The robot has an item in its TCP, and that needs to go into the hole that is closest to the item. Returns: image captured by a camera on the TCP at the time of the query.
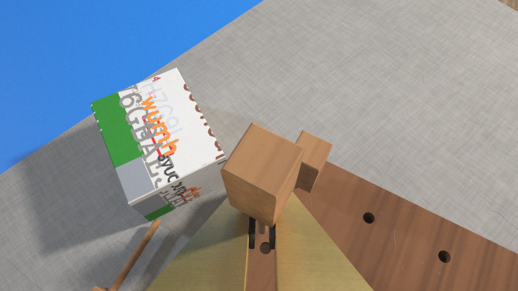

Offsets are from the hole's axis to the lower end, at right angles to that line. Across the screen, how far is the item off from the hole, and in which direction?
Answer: 1.7 mm to the left
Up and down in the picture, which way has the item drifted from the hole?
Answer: Up
